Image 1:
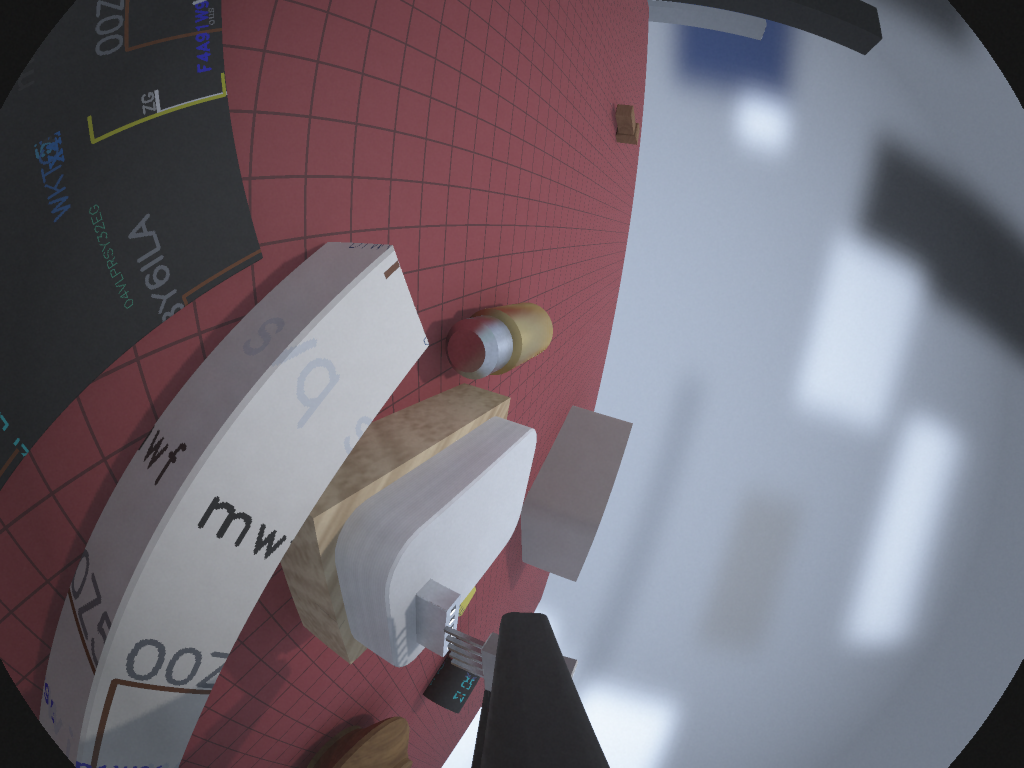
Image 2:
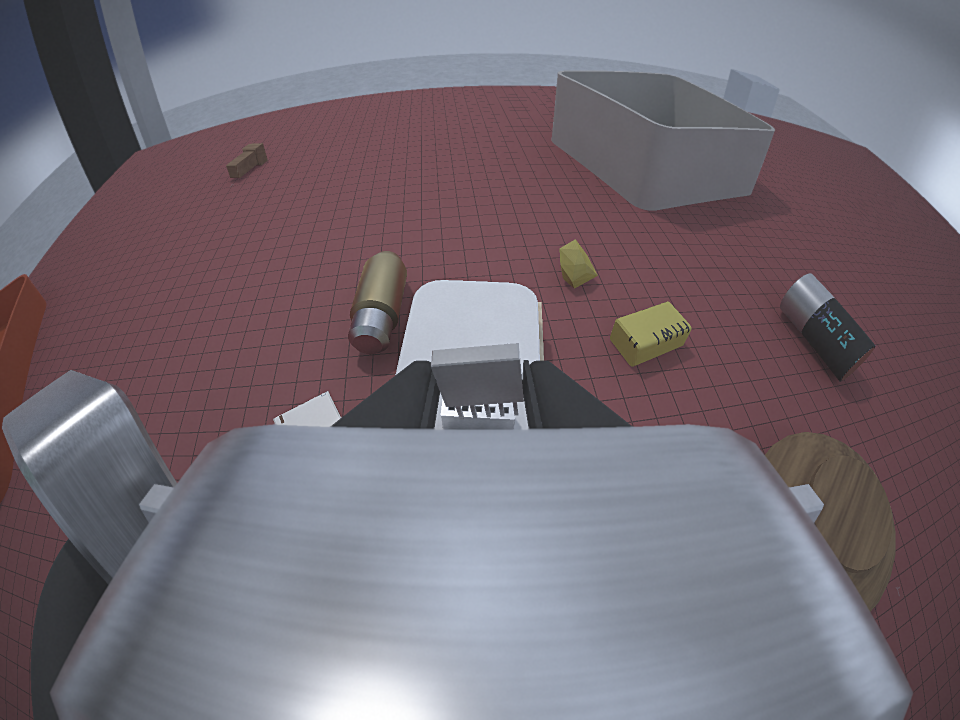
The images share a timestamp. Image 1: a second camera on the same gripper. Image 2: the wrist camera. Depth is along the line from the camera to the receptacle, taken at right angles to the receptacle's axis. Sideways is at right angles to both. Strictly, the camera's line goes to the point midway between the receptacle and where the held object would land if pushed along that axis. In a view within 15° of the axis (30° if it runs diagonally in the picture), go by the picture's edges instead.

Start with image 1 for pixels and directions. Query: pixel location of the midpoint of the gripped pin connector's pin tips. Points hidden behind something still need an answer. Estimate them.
(448, 646)
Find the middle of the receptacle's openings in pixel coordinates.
(451, 628)
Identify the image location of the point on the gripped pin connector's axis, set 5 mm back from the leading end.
(470, 655)
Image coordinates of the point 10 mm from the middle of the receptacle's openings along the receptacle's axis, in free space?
(495, 650)
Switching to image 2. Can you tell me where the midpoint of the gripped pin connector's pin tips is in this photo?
(488, 415)
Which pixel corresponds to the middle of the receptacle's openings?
(478, 408)
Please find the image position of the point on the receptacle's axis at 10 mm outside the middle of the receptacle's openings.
(478, 387)
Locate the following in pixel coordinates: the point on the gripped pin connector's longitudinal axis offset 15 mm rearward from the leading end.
(481, 382)
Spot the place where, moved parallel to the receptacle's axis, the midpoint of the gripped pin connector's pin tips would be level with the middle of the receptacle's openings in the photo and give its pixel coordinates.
(488, 418)
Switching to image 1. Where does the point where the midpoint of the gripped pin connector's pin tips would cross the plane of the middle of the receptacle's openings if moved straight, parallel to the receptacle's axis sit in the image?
(444, 643)
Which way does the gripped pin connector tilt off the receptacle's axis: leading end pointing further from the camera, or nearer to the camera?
further
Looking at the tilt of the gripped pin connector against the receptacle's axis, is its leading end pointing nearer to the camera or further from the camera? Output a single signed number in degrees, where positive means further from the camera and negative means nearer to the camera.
7
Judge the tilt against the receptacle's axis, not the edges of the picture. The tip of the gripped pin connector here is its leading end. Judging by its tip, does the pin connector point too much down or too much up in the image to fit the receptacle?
down
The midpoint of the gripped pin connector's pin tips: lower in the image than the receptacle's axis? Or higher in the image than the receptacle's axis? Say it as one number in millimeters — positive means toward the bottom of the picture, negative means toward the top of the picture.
4
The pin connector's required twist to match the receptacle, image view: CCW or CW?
CW
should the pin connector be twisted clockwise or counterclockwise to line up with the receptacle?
clockwise
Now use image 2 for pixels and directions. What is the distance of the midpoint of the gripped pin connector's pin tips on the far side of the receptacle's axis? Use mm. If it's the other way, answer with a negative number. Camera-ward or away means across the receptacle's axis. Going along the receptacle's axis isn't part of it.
-3
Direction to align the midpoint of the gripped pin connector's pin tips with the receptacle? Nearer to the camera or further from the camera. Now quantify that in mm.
3 mm further
